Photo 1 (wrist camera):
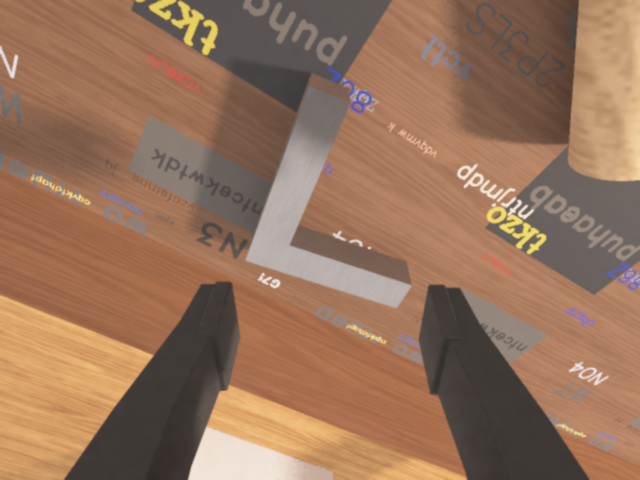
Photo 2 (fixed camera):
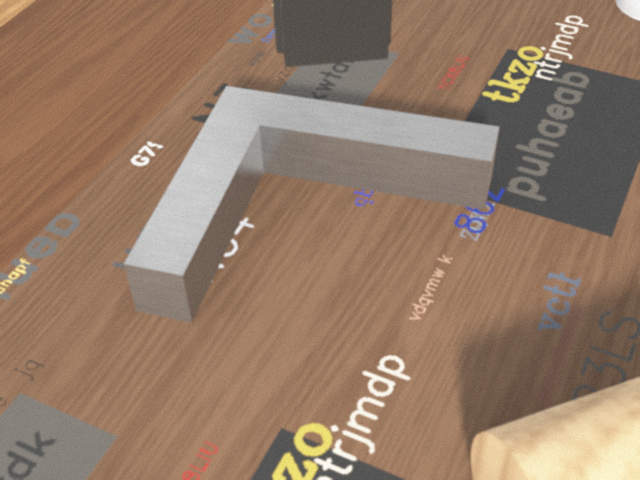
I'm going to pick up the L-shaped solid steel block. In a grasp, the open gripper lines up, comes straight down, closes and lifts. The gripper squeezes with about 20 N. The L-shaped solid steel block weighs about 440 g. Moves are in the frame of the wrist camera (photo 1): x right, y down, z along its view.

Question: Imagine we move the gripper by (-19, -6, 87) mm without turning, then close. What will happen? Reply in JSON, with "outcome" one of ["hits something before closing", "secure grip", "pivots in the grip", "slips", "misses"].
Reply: {"outcome": "hits something before closing"}
